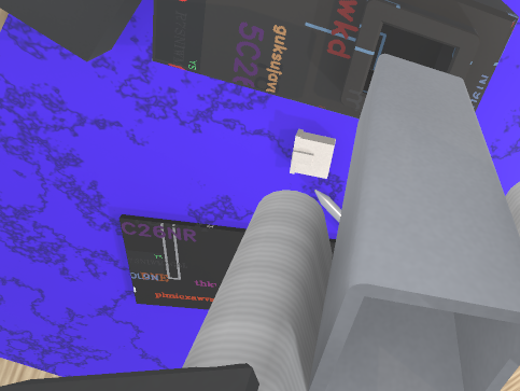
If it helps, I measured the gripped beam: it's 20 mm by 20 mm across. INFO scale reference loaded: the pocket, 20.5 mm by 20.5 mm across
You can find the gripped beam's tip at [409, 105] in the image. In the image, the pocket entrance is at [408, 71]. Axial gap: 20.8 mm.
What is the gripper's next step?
It's lined up and straight, so guide it straight in.
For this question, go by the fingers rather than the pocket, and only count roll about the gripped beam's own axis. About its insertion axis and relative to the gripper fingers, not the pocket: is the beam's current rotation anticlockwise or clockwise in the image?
clockwise
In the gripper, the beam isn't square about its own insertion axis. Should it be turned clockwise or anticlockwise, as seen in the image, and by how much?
anticlockwise, 21°
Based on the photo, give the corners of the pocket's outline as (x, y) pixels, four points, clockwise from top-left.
[383, 24], [456, 49], [430, 113], [362, 93]
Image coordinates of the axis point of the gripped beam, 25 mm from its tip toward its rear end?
[412, 167]
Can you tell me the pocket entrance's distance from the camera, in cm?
11.2 cm
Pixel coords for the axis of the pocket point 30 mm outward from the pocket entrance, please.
[410, 124]
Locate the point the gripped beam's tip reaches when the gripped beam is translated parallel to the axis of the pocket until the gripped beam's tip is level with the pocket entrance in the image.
[408, 71]
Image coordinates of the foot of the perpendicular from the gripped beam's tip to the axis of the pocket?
[409, 105]
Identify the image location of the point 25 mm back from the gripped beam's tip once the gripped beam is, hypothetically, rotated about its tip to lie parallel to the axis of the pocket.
[412, 167]
